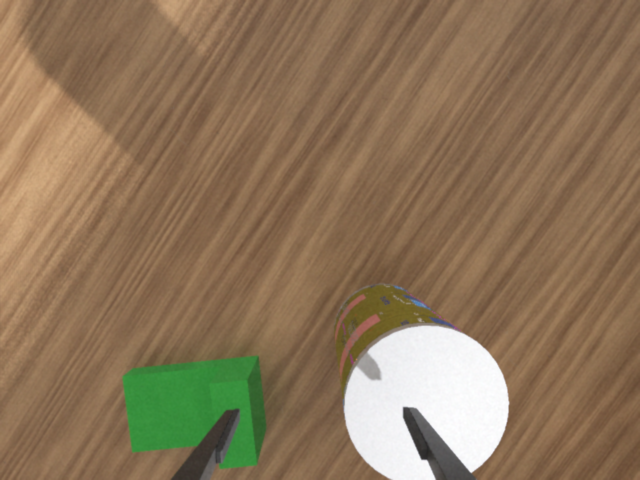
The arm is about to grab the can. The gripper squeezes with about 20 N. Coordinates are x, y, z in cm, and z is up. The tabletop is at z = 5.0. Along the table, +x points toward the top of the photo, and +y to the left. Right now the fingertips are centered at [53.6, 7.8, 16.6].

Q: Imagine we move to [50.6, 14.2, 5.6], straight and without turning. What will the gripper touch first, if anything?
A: The can
